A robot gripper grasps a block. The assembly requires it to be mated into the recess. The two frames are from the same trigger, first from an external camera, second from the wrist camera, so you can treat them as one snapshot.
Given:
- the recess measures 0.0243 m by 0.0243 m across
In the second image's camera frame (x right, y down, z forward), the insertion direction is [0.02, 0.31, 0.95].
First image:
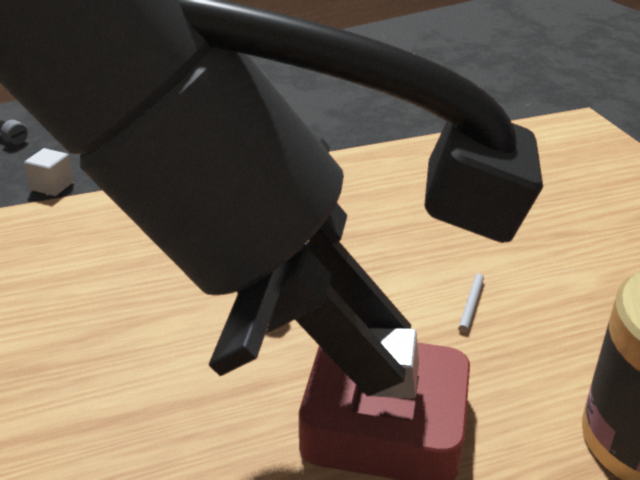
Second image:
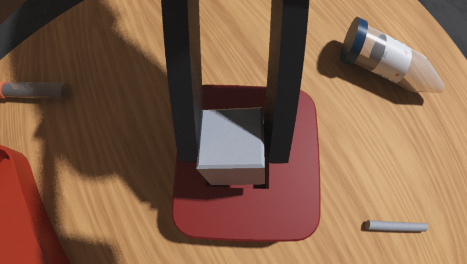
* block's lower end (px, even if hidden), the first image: [394, 379]
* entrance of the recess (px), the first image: [385, 393]
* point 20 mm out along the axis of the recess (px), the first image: [387, 356]
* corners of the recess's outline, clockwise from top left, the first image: [359, 367], [419, 376], [412, 421], [349, 411]
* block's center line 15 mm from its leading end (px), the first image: [391, 354]
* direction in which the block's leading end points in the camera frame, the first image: [0.14, 0.74, 0.66]
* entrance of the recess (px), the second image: [237, 156]
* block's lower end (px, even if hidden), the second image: [238, 159]
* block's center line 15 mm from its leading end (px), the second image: [232, 143]
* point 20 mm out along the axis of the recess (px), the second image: [239, 141]
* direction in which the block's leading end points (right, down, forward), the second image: [0.15, 0.42, 0.90]
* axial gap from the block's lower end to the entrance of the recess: 8.1 mm
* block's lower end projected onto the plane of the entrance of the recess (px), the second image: [237, 164]
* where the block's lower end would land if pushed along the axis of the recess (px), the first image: [392, 394]
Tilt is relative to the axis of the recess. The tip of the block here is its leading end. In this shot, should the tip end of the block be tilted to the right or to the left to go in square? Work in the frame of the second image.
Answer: It should be tilted to the left.
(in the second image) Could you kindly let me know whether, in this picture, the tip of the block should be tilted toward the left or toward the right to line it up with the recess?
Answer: The tip should be tilted toward the left.
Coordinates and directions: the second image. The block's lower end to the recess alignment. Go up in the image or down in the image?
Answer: up
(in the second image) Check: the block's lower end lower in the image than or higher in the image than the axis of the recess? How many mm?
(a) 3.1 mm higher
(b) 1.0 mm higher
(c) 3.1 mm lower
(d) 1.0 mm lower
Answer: c
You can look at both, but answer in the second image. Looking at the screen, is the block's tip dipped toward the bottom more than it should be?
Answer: Yes
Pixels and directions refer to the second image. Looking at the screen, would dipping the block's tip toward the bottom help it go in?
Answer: No
